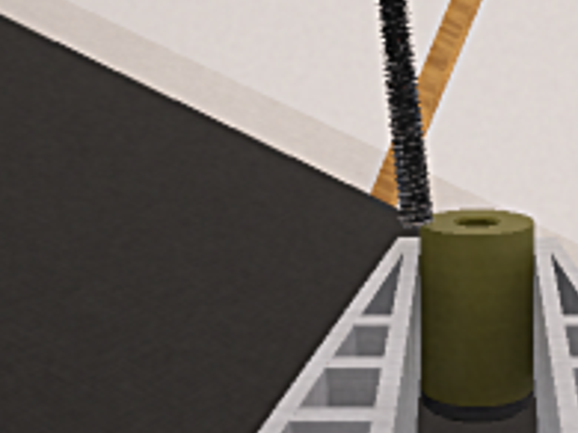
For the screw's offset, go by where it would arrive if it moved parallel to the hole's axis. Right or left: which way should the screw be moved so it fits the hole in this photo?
right

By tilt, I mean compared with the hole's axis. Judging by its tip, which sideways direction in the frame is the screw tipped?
Right
